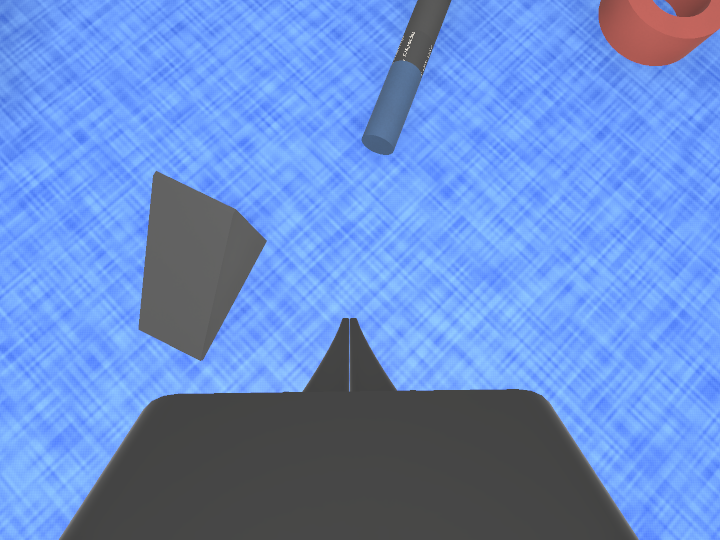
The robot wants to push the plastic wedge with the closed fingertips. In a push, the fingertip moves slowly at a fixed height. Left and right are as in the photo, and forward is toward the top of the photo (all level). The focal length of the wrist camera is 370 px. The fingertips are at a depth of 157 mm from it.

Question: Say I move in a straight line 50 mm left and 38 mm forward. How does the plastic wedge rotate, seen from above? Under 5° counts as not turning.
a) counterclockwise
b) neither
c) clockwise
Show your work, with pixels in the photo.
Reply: The push goes from [349, 334] to [234, 246].
In the photo, it goes mostly left.
The center of mass is at [201, 260]. Projected to the push's height, it's at [205, 262].
The push's line passes above the center of mass.
Pushing left, above the center of mass, turns it counterclockwise.
Answer: a

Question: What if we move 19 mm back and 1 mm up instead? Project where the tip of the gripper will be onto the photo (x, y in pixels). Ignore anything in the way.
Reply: [349, 381]
